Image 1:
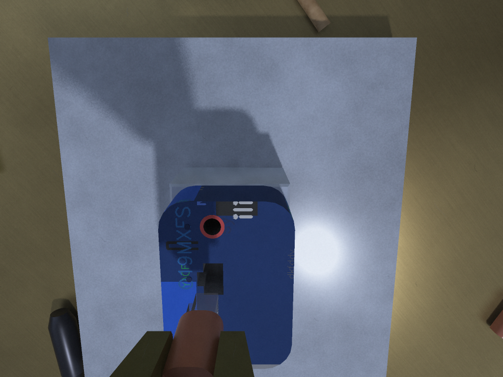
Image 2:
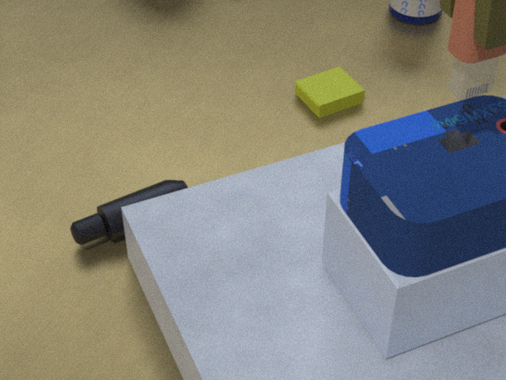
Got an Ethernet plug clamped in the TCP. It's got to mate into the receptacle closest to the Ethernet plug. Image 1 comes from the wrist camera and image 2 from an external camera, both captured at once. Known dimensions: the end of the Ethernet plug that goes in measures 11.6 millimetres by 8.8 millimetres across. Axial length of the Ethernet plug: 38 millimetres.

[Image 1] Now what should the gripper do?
It's lined up and straight, so guide it straight in.
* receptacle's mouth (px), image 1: (213, 279)
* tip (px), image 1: (207, 310)
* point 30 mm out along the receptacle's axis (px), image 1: (203, 327)
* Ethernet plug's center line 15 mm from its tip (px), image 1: (201, 339)
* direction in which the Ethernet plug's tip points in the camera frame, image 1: [0.00, -0.23, 0.97]
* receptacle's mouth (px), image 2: (459, 141)
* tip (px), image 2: (469, 90)
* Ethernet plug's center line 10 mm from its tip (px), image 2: (475, 63)
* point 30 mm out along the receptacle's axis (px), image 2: (475, 64)
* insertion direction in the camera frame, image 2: [0.00, 0.73, 0.68]
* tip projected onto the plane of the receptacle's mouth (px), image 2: (459, 141)
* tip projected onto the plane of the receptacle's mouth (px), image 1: (213, 279)
